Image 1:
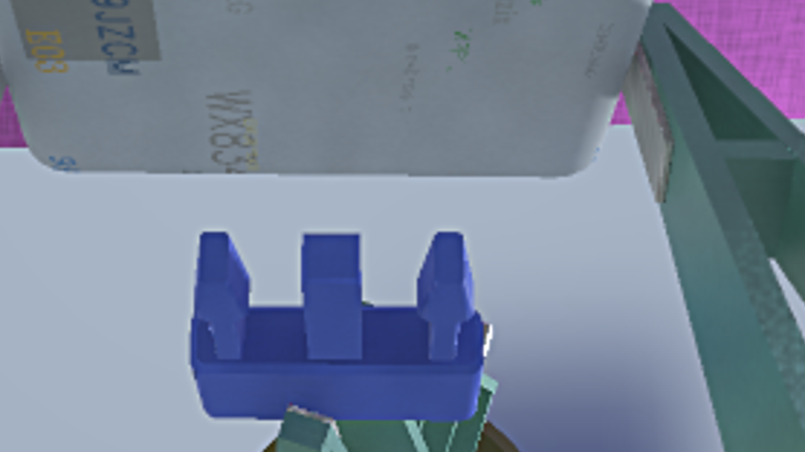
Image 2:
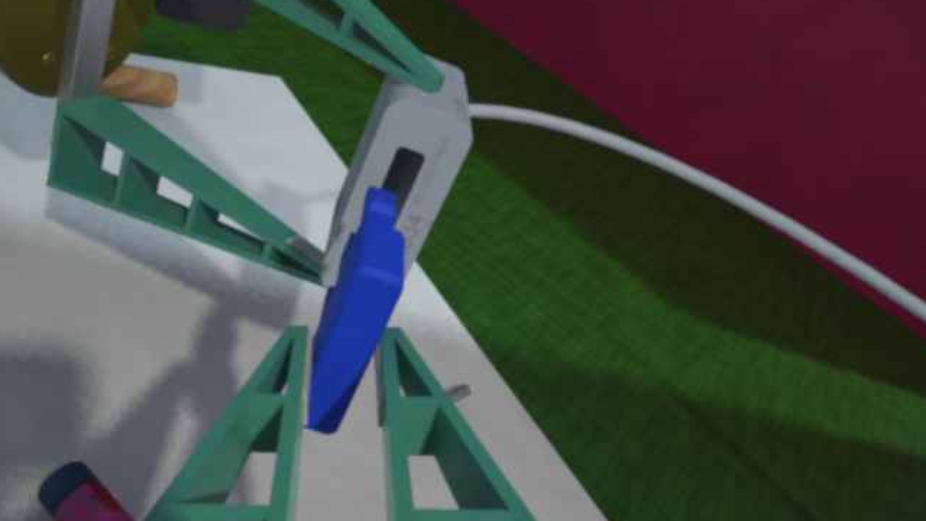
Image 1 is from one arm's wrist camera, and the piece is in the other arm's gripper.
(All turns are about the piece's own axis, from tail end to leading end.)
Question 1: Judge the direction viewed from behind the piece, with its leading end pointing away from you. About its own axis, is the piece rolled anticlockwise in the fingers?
no

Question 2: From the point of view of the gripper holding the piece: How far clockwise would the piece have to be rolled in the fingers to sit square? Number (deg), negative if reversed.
-19

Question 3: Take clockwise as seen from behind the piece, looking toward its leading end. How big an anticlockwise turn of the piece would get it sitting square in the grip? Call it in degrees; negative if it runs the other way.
19
